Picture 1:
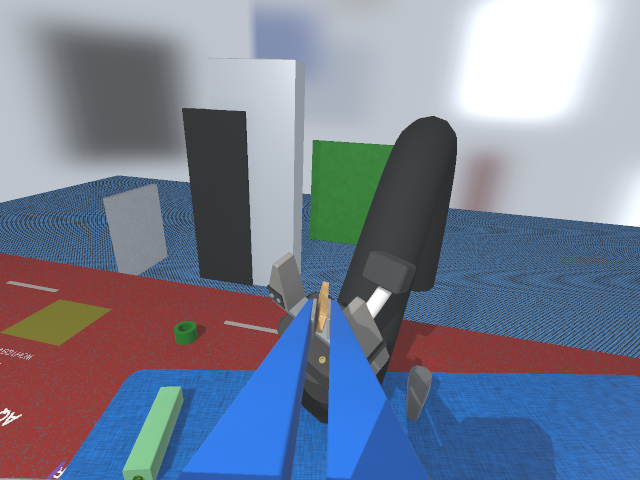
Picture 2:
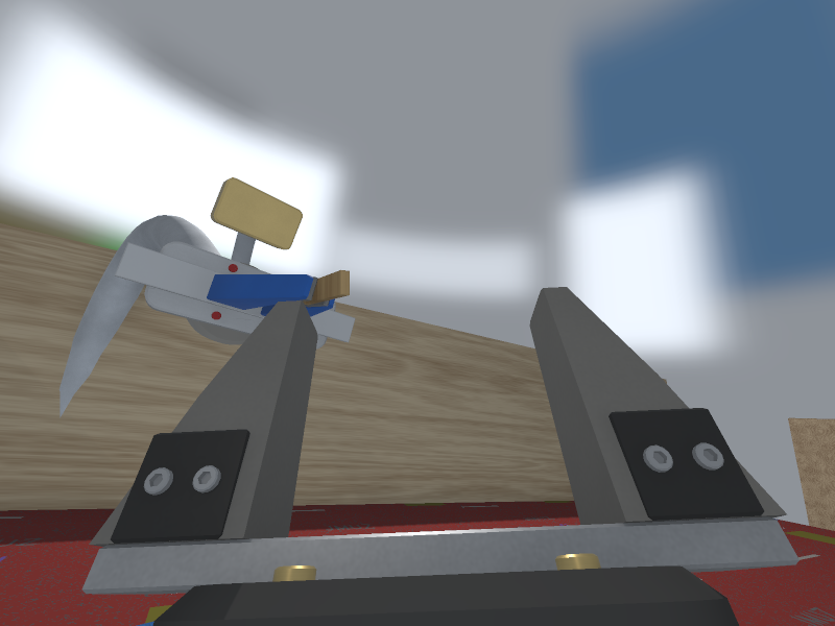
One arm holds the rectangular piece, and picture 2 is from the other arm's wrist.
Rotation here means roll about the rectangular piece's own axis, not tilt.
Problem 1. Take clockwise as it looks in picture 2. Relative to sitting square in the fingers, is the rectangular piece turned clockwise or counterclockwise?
Counterclockwise
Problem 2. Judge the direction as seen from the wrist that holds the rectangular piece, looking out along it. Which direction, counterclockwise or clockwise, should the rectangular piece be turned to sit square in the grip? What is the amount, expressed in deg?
Counterclockwise, 15 deg
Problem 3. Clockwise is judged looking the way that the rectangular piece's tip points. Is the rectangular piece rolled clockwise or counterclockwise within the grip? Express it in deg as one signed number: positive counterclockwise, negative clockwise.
-15
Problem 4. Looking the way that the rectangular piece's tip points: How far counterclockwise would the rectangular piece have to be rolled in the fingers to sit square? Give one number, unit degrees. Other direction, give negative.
15
